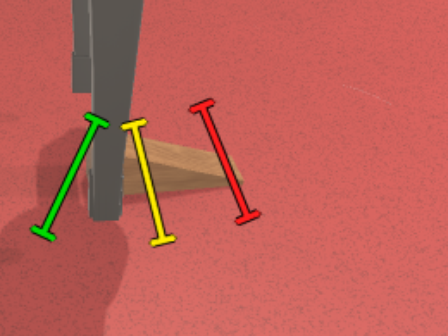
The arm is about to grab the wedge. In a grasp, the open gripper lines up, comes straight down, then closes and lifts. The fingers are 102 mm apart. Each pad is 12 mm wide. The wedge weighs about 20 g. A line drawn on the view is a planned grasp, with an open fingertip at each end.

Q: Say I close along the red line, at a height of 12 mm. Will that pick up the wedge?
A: No
